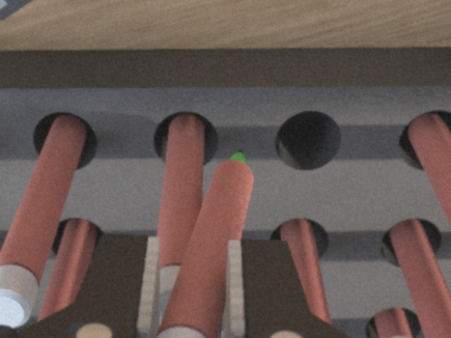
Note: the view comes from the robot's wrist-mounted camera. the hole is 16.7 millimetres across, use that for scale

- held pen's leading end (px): [240, 151]
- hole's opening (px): [308, 141]
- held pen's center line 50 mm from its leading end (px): [214, 244]
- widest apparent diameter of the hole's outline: 67 px
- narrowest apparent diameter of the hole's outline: 59 px
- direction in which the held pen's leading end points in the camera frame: [0.17, -0.52, 0.84]
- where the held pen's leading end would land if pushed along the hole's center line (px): [240, 139]
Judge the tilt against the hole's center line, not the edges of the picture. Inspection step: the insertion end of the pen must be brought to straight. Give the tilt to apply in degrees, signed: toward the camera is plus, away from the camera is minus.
8°
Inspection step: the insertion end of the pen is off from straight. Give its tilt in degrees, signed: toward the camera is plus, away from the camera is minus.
-8°
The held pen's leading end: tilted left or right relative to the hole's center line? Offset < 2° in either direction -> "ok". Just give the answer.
right
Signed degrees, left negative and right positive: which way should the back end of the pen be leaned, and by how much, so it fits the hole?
+6°
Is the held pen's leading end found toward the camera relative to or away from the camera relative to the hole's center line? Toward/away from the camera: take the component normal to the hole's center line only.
toward
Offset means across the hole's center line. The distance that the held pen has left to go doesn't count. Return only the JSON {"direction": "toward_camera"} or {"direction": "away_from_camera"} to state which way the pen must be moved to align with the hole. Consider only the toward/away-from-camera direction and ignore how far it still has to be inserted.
{"direction": "away_from_camera"}
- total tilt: 10°
